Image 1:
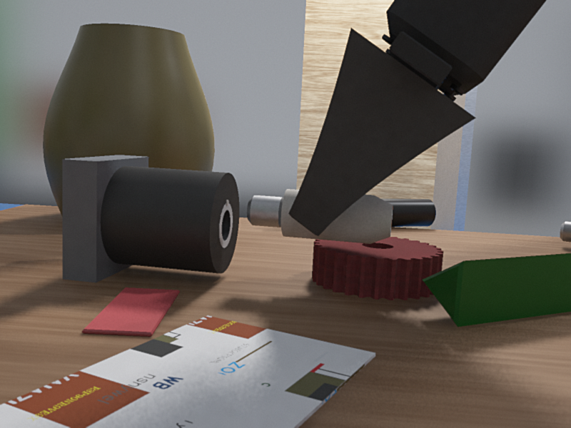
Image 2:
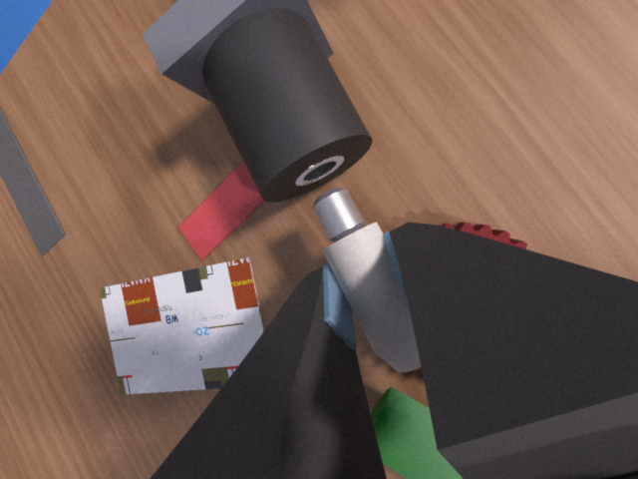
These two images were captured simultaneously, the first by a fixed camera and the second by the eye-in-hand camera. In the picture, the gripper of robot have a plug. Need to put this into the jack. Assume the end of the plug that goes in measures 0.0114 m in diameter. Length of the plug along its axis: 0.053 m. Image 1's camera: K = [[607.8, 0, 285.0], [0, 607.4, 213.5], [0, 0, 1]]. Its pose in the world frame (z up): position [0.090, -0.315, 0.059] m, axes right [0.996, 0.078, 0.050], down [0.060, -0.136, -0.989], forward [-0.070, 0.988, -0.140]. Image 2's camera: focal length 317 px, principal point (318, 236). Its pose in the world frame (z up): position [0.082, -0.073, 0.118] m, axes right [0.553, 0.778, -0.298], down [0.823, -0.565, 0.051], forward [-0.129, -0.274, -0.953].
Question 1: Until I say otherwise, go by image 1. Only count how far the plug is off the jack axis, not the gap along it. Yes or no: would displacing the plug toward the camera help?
No
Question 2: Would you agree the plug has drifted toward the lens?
Yes
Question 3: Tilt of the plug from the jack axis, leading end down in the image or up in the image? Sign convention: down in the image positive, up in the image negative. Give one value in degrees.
0.0
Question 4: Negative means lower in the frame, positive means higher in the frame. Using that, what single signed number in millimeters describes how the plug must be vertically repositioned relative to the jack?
-6.5 mm
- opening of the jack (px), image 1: (226, 225)
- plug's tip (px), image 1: (249, 209)
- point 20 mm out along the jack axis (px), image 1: (277, 229)
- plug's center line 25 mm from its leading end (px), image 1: (315, 215)
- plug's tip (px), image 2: (327, 194)
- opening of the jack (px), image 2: (319, 171)
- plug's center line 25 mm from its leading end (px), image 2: (367, 270)
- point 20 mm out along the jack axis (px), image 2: (349, 227)
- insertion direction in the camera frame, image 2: [-0.46, -0.88, 0.10]
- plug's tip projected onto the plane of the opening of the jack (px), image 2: (313, 168)
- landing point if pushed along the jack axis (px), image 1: (226, 208)
